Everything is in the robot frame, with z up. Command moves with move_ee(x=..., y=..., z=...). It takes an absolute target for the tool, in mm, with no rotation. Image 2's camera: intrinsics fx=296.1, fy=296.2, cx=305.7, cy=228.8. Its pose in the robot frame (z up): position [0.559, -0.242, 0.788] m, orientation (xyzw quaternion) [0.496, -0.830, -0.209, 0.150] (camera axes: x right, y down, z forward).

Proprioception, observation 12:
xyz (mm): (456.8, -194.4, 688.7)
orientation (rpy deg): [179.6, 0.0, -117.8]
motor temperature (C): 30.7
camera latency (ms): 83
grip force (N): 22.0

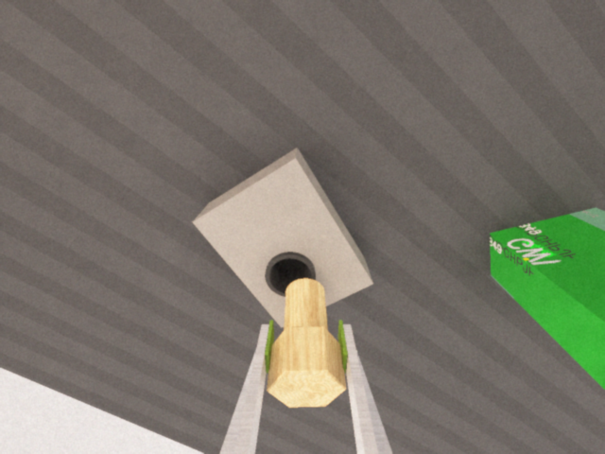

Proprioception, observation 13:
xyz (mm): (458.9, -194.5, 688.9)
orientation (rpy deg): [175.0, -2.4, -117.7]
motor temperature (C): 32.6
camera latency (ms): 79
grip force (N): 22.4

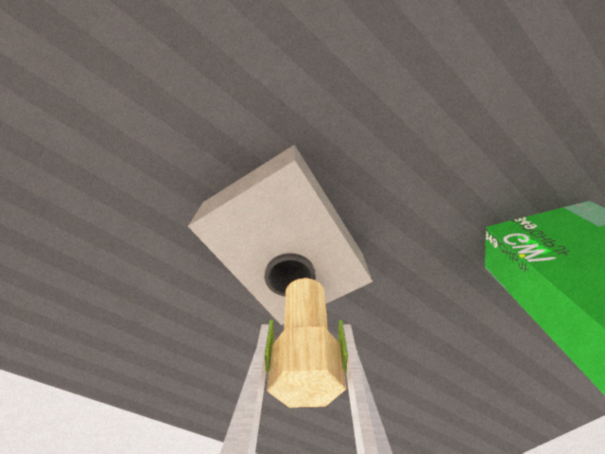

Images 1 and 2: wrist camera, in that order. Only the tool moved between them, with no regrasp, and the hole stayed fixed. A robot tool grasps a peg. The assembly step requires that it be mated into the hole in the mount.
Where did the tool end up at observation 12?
(456.8, -194.4, 688.7)
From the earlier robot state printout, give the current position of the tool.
(458.9, -194.5, 688.9)
